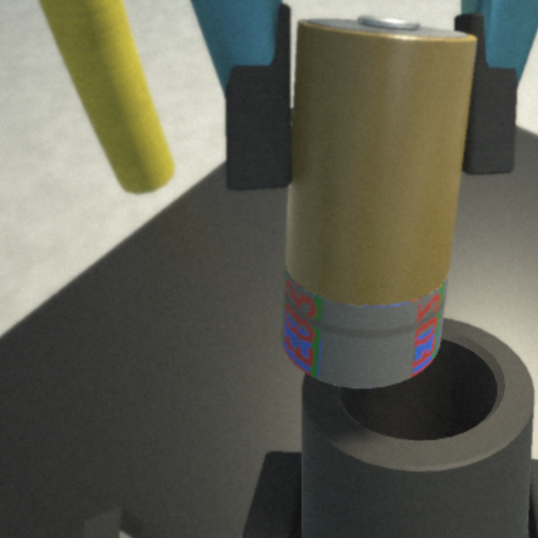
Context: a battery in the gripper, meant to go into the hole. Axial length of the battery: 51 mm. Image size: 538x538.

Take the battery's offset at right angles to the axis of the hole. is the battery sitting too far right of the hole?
no
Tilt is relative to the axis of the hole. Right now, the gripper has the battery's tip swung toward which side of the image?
Left
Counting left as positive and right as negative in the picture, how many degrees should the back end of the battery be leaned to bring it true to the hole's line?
4°
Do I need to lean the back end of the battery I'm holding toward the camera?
No.
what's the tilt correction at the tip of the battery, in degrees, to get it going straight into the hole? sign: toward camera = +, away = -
+5°
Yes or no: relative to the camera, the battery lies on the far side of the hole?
No
